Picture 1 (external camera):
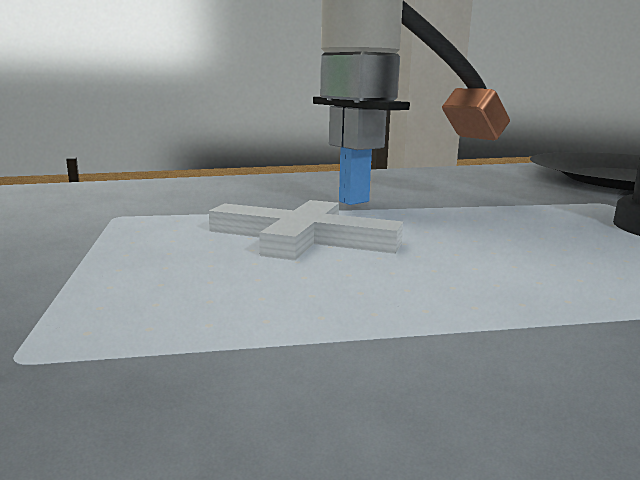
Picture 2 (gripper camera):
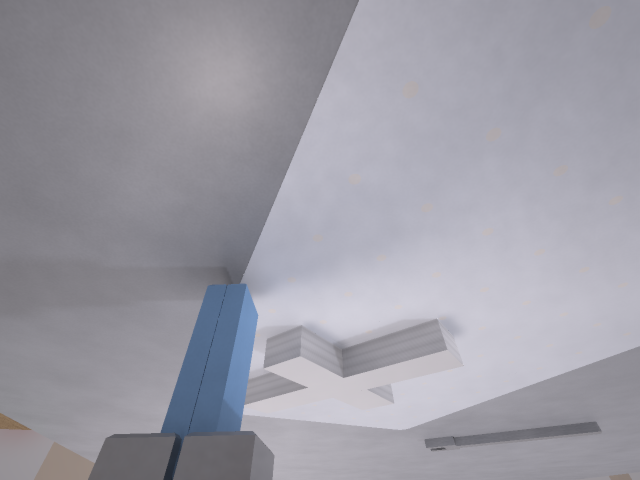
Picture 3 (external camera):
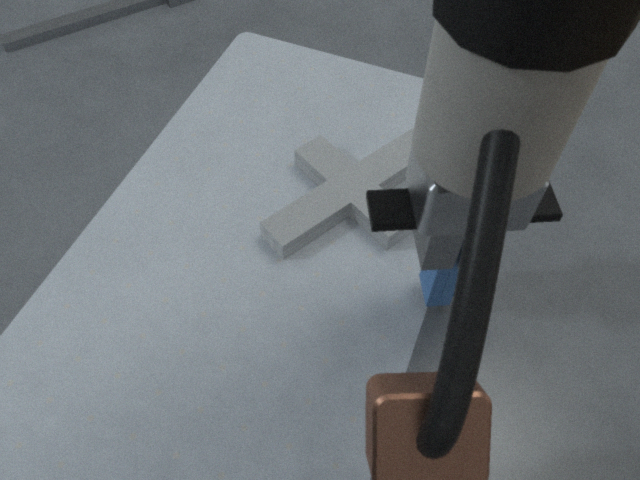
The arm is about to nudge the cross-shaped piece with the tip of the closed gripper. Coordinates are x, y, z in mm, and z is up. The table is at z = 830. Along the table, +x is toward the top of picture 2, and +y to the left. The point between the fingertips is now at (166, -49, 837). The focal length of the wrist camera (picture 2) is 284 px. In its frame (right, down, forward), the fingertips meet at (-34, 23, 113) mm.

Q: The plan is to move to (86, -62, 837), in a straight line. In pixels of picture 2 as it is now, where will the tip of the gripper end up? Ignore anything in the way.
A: (285, 373)

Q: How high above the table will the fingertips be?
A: 7 mm

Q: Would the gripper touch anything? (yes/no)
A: yes

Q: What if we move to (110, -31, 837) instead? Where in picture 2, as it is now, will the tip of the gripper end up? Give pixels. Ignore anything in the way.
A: (224, 357)

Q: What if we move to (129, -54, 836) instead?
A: (261, 339)
